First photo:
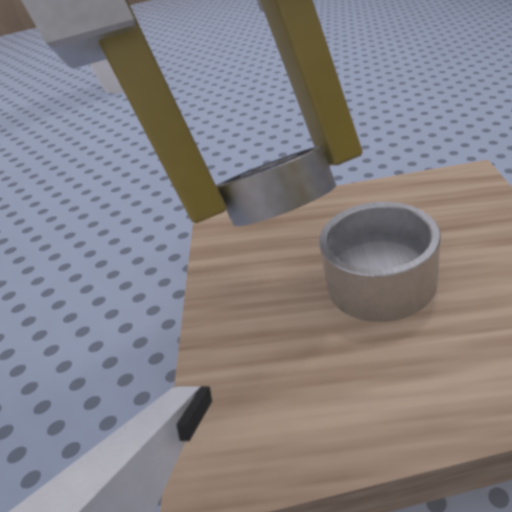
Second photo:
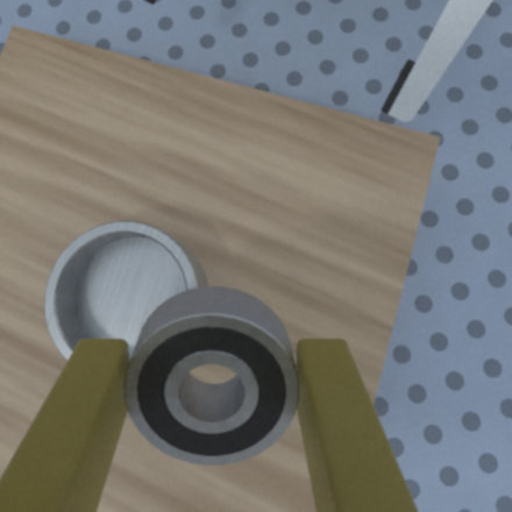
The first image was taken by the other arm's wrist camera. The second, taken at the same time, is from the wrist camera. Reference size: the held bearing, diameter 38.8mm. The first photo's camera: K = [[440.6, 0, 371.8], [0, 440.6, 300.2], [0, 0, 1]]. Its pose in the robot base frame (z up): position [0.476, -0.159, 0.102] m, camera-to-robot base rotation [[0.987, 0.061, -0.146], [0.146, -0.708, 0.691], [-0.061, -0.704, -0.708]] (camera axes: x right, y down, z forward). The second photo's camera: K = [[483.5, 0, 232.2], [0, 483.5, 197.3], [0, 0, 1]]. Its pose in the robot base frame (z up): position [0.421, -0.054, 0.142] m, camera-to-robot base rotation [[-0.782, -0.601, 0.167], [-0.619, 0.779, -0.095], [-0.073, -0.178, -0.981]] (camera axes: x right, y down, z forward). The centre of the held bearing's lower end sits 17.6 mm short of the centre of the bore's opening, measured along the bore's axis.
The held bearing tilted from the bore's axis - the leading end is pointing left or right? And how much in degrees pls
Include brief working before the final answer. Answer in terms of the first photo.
Leading end at (285, 203)
10 mm back along its center line: (273, 176)
If it were straight, that would be at (279, 178)
The difference has a component of 6.4 px left
At about 2.96 px/mm, that's 6.4 / 2.96 = 2.2 mm
Its tail end leans asin(2.2 / 10) = 13° that way, so its leading end points right
Final answer: 13° right
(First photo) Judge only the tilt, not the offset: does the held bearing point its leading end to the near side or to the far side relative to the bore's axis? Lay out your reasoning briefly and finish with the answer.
If it were straight, the held bearing would be seen about 59° from end-on
It's seen about 82° from end-on
Its tail end leans 82 - 59 = 23° to the far side, so its leading end points to the near side
Final answer: Near side
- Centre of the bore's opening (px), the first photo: (379, 234)
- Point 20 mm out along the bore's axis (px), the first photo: (376, 188)
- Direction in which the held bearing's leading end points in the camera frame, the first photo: [0.32, 0.86, 0.40]
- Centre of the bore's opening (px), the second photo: (120, 299)
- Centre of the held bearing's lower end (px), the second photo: (214, 358)
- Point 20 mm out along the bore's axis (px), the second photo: (96, 301)
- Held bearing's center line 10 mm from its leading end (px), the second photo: (212, 383)
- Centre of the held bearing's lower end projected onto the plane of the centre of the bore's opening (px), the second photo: (220, 348)
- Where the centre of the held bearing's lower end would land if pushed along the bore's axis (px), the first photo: (294, 243)
